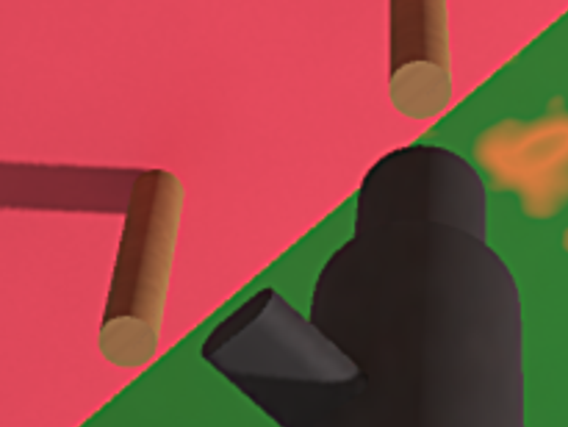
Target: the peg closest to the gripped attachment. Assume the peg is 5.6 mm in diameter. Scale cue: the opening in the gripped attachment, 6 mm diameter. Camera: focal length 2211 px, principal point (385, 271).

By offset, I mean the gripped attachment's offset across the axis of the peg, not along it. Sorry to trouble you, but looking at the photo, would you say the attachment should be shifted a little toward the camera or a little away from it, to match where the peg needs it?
toward
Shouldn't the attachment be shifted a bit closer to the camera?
Yes
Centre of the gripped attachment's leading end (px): (422, 201)
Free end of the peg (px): (420, 90)
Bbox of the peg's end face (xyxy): [389, 61, 451, 118]
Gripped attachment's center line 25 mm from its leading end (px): (413, 363)
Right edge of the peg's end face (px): (451, 89)
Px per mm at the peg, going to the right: 11.3
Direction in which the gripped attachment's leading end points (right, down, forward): [0.04, -0.49, 0.87]
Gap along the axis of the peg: 19 mm
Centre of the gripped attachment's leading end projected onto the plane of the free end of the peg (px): (419, 102)
